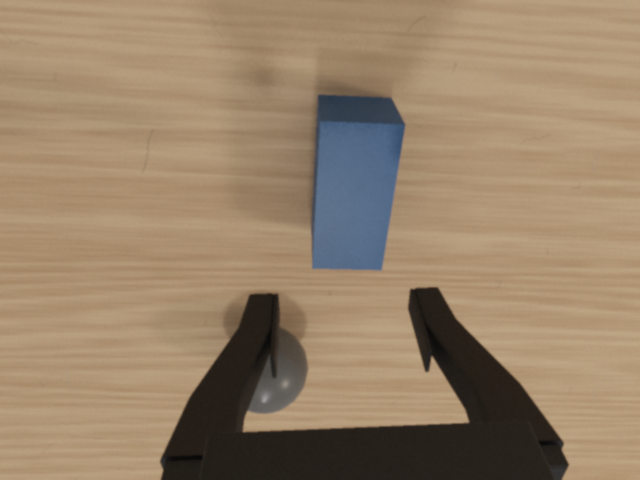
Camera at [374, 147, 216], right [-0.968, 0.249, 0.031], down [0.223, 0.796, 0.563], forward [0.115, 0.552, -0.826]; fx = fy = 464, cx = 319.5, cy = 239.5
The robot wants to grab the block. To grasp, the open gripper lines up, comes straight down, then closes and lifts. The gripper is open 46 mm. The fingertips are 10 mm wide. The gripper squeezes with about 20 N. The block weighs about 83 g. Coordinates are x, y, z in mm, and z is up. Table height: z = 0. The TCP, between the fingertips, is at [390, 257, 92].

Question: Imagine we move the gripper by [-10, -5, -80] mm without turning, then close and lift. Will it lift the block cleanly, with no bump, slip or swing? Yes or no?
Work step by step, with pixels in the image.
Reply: Open fingertips: [302, 182] and [396, 178]
Their height above the table: 13 mm
Way in: clear.
The fingers overlap it by 23 mm from their tips.
Width at the pads: 34 mm
Once gripped, the pads press on it head-on.
Weight: about 83 g
Center of mass: [350, 185], 1 mm horizontally from the middle of where it's gripped
The pads can hold that.
Answer: Yes

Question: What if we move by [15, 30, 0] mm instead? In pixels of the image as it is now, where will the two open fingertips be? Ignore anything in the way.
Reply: [266, 365] and [383, 361]

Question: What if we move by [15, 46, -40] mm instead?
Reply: [281, 321] and [375, 318]

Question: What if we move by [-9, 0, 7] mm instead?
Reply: [304, 312] and [439, 307]

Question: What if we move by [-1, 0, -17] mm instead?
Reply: [284, 271] and [403, 267]
